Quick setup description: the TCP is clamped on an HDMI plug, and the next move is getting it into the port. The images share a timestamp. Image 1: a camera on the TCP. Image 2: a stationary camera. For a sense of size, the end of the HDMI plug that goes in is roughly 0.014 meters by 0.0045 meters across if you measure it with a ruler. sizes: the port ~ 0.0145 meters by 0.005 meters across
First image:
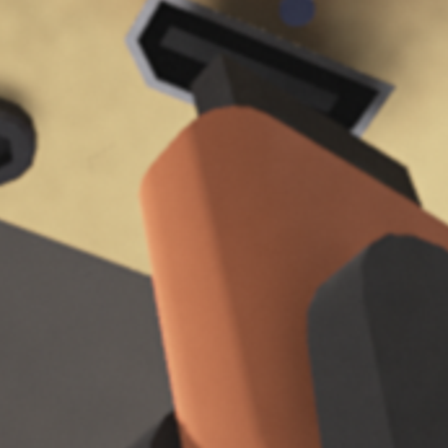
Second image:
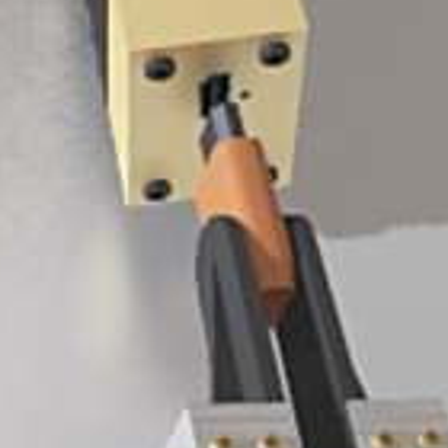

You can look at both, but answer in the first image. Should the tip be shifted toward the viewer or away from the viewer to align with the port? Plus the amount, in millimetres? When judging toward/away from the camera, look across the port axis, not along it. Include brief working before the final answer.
The first image: tip at x=289, y=135, port at x=251, y=78
The second image: tip at x=216, y=123, port at x=215, y=98
Let g be the gap along the axis, d the offset away from the first image's camera, and s the offset to the right in the first image
s ≈ 1.7 mm
In the first image it looks 3.6 mm out along the axis: 0.55 g + 0.83 d - 0.01 s = 3.6
In the second image it looks 4.4 mm out along the axis: 0.83 g + 0.26 d + 0.5 s = 4.4
Solving: g = 3.7 mm, d = 1.9 mm
Answer: Toward, 1.9 mm
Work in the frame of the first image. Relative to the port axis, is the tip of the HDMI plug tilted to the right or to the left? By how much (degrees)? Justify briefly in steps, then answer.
Tip at x=289, y=135
10 mm back along its center line: x=322, y=241
If it were straight, that would be at x=307, y=244
The difference has a component of 15.2 px to the right
At about 19.16 px/mm, that's 15.2 / 19.16 = 0.8 mm
Its tail end leans asin(0.8 / 10) = 5° that way, so its tip points to the left
Answer: Left, 5 degrees
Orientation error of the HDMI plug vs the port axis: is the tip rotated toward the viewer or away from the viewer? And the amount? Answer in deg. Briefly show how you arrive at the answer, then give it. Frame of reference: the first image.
If it were straight, the HDMI plug would be seen about 36° from end-on
It's seen about 36° from end-on
Its tail end leans 36 - 36 = 0°
Answer: 0 degrees
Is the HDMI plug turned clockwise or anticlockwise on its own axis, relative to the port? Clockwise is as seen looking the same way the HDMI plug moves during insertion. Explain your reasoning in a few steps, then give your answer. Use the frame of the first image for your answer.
Across its tip, its midline runs from x=264, y=162 to x=315, y=107
Matched to the port, that would run from x=270, y=165 to x=309, y=105
So it's rolled about 11° clockwise
Answer: Clockwise
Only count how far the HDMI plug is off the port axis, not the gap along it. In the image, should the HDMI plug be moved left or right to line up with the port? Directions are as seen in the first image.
Left
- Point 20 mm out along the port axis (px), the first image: x=282, y=299
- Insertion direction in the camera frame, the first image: [0.01, -0.60, 0.80]
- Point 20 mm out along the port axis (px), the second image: x=235, y=191
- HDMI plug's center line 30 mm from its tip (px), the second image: x=254, y=269
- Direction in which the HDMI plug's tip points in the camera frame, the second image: [-0.19, -0.88, 0.44]
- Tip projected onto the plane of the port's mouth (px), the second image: x=212, y=106
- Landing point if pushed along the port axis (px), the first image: x=283, y=98
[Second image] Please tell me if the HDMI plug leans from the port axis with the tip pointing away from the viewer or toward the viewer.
Toward
